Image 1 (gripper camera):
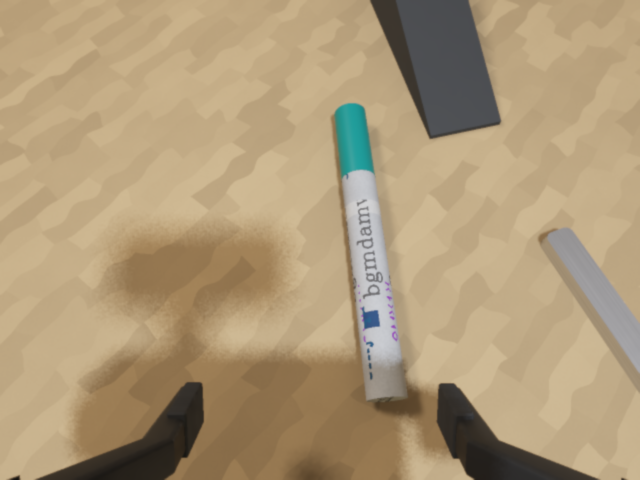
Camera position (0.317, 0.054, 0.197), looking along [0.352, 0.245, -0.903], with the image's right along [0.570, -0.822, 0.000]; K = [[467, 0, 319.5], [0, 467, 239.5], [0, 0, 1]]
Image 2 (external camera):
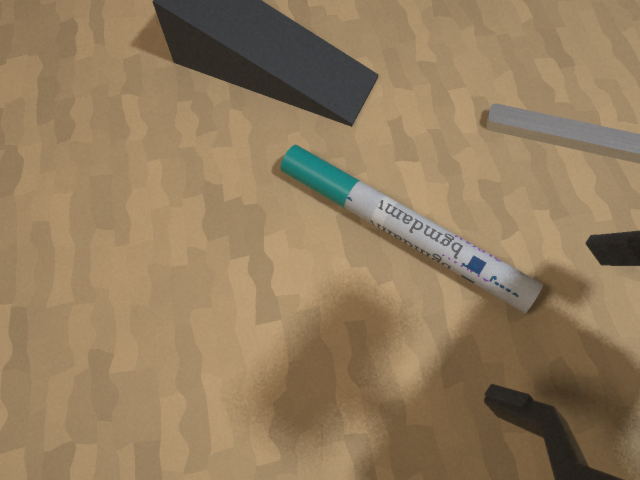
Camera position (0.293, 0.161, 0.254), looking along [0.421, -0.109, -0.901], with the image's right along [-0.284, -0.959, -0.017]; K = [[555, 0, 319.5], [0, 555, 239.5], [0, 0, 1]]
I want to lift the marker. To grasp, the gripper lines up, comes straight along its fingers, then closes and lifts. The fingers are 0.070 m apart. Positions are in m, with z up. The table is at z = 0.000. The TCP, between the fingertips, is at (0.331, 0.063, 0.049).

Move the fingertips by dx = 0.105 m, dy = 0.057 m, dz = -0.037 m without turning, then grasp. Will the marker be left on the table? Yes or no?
No

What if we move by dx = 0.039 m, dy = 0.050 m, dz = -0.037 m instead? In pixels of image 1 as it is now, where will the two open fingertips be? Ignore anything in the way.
(194, 261) and (357, 262)

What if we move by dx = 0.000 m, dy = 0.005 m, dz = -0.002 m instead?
(193, 393) and (422, 394)
